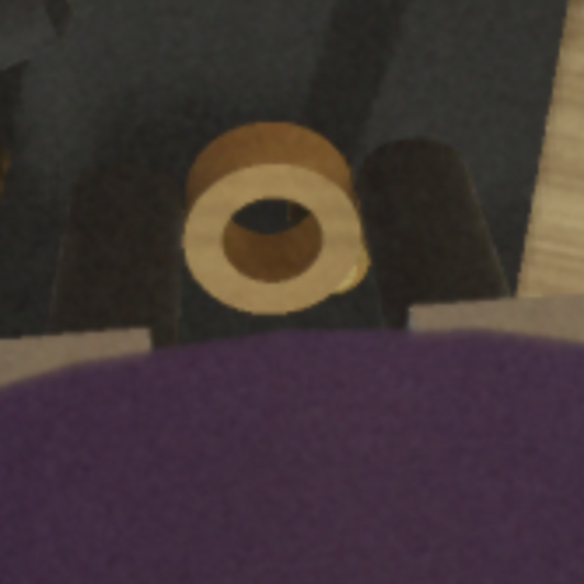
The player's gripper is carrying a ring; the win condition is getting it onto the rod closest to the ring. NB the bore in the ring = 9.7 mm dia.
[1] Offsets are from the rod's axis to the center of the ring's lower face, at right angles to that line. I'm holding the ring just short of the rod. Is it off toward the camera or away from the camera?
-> It's off toward the camera.

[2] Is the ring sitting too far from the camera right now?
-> No

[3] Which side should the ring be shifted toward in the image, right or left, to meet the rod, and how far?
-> Right, 5.5 mm

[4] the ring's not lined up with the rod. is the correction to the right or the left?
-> to the right

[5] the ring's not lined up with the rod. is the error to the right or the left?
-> to the left
